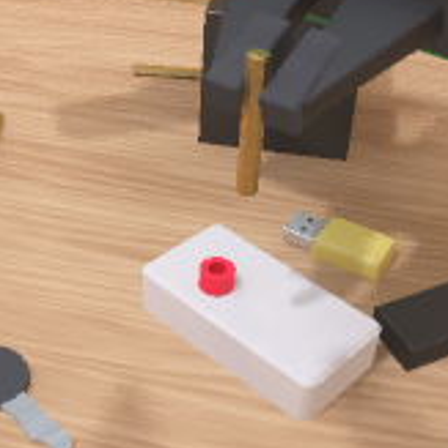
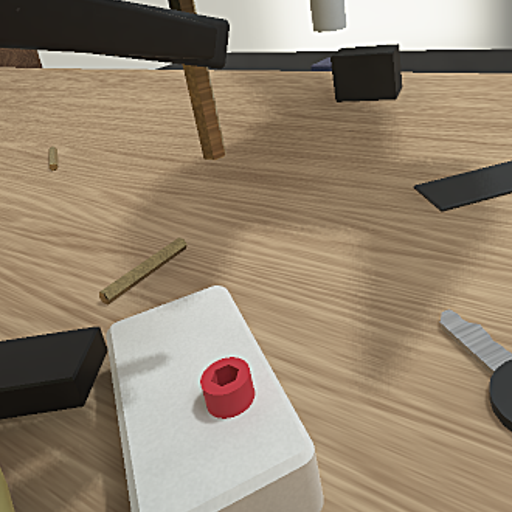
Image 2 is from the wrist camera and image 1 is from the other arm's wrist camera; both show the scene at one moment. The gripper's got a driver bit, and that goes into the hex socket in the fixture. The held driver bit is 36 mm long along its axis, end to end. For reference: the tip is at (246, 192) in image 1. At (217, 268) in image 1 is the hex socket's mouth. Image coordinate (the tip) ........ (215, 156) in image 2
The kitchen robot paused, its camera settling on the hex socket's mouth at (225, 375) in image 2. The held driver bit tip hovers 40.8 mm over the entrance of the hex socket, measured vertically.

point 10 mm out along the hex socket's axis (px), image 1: (219, 241)
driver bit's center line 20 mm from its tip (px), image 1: (253, 118)
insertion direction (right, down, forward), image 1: [-0.03, 0.85, 0.53]
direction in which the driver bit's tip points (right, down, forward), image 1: [-0.03, 0.85, 0.52]
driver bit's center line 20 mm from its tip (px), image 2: (195, 64)
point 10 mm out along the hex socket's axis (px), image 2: (215, 336)
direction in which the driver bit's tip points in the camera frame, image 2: [0.13, 0.92, 0.36]
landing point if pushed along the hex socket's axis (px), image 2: (249, 312)
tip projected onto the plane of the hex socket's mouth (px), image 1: (234, 316)

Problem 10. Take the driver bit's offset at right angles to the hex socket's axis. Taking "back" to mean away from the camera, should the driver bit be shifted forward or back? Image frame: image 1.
back

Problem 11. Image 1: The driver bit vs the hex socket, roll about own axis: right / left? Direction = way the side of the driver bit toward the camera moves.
right

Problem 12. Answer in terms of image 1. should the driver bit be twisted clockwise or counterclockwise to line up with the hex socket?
clockwise

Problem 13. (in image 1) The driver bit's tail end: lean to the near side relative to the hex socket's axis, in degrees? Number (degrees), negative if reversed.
0

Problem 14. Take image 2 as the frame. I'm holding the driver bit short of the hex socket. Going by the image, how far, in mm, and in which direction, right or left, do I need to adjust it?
8.1 mm, left

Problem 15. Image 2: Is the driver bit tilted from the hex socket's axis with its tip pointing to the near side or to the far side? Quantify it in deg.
0°
